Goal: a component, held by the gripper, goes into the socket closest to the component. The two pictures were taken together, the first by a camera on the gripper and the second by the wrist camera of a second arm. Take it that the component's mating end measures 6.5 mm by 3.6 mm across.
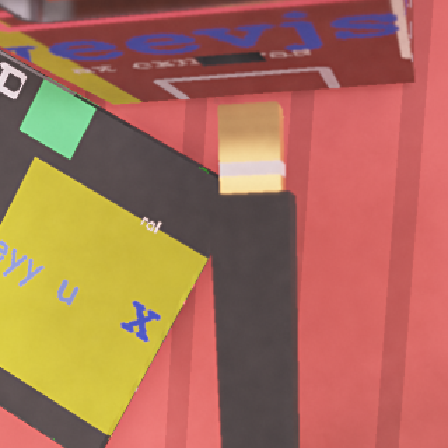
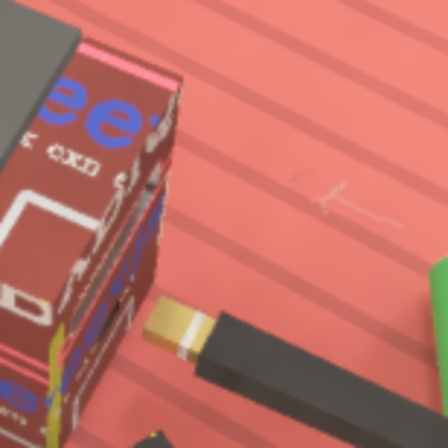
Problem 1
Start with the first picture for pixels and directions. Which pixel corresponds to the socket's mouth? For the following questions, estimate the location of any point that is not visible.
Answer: (230, 59)
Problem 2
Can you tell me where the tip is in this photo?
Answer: (250, 106)
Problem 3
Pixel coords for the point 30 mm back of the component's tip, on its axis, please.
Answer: (259, 386)
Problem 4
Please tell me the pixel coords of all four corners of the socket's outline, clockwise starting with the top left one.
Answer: (192, 56), (259, 51), (267, 61), (203, 66)
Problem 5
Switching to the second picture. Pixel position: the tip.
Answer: (150, 316)
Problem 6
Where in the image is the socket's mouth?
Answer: (108, 322)
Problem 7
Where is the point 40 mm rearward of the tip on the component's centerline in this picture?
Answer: (398, 430)
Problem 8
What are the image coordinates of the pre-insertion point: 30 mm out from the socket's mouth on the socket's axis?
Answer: (289, 405)
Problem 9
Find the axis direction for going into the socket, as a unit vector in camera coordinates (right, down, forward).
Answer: [-0.88, -0.40, 0.26]
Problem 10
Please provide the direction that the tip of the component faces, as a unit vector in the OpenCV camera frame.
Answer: [-0.88, -0.40, 0.26]
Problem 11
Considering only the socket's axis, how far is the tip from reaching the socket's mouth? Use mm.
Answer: 6 mm
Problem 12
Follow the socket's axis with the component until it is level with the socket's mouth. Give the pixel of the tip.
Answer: (117, 301)
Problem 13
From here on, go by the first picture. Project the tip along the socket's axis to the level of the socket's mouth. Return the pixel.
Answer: (249, 51)
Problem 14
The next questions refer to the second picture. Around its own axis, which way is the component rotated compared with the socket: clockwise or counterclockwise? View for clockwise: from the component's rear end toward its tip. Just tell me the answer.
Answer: Clockwise
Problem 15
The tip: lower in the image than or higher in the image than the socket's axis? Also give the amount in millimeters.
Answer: Higher, 3 mm
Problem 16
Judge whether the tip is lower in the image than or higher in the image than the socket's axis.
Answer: Higher
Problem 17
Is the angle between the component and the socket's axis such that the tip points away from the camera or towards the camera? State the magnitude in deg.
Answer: 0°
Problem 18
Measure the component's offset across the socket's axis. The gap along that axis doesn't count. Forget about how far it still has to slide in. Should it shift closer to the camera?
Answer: No
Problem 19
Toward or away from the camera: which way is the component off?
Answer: Toward the camera
